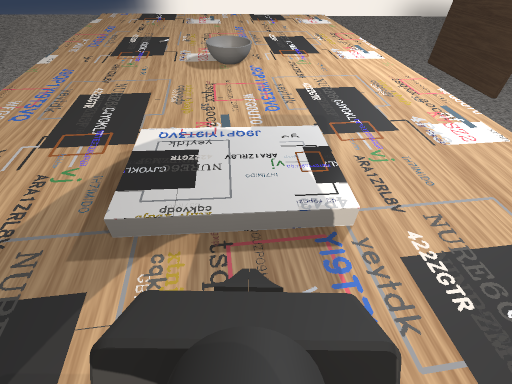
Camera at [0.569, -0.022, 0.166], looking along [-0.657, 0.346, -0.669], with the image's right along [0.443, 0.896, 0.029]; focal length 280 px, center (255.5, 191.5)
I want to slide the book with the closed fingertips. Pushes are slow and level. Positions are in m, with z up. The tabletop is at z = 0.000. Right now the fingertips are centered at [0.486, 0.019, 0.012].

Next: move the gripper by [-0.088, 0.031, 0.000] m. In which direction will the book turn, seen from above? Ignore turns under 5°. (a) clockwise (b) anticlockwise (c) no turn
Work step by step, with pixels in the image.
The push goes from [248, 277] to [237, 180].
In the image, it goes mostly up.
The center of mass is at [234, 171].
The push's line passes through the center of mass.
Pushing up, through the center of mass, slides it with almost no turn.
Answer: c
